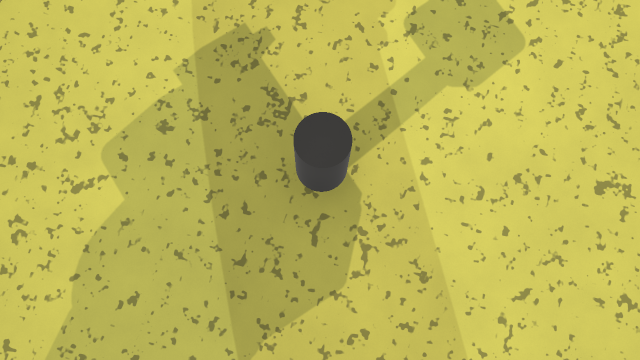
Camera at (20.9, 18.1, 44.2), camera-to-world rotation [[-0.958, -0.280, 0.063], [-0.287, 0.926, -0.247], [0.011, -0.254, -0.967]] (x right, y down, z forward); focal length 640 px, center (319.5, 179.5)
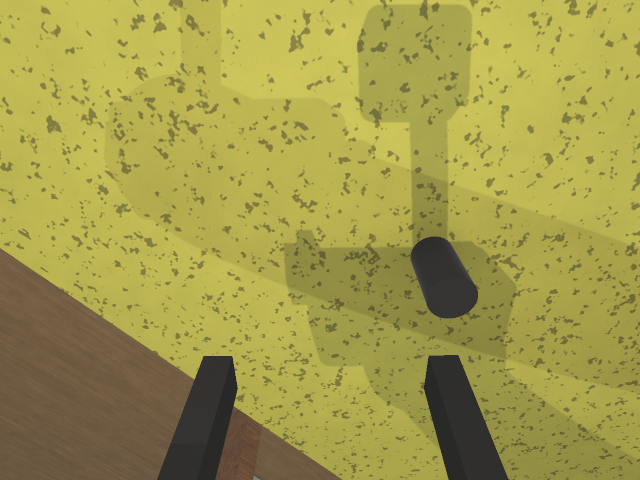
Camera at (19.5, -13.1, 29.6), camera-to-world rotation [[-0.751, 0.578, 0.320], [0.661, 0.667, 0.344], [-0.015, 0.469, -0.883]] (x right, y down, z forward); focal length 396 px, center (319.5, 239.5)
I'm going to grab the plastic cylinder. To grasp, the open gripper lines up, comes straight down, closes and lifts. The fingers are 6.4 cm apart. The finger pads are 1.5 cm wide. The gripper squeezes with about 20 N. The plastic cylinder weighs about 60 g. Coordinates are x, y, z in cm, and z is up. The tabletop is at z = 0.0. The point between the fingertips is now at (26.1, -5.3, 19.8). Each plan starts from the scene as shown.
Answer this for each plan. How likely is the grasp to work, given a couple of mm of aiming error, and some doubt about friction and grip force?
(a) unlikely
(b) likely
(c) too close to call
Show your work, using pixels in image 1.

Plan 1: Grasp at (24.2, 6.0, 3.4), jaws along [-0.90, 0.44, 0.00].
Open fingertips: (282, 123) and (353, 185)
Their height above the table: 3.4 cm
Way in: clear.
The fingers overlap it by 2.8 cm from their tips.
Width at the pads: 3.6 cm
Once gripped, the pads press on it head-on.
Weight: about 60 g
Center of mass: (322, 154), 0.3 cm horizontally from the middle of where it's gripped
The pads can hold that.
Answer: b

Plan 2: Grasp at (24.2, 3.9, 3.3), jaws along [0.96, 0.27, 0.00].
Open fingertips: (280, 124) and (375, 126)
Their height above the table: 3.3 cm
Way in: clear.
The fingers overlap it by 2.9 cm from their tips.
They meet a corner or a slope.
That's too steep for friction to hold.
Answer: a
